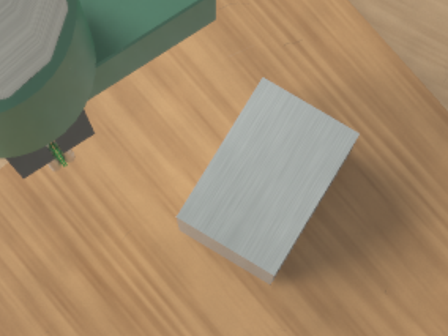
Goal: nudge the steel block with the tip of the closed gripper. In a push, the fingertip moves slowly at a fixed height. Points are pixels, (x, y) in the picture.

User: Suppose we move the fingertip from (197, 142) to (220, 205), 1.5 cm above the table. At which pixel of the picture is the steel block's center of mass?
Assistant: (266, 183)

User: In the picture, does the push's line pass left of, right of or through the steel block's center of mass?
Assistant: Left of it

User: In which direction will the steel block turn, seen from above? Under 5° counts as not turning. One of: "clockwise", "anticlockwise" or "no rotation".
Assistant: anticlockwise
